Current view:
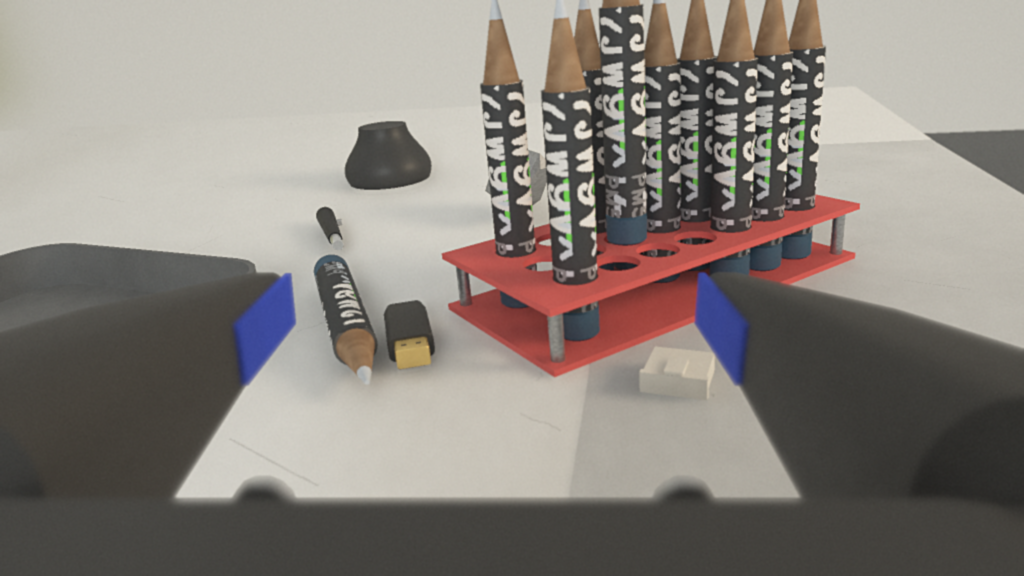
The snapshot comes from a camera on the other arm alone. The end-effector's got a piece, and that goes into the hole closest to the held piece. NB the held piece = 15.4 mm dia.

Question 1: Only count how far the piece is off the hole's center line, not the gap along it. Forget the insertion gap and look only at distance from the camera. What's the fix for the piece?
Move it away from the camera.
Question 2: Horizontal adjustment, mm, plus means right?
-1 mm
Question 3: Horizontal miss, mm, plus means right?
1 mm
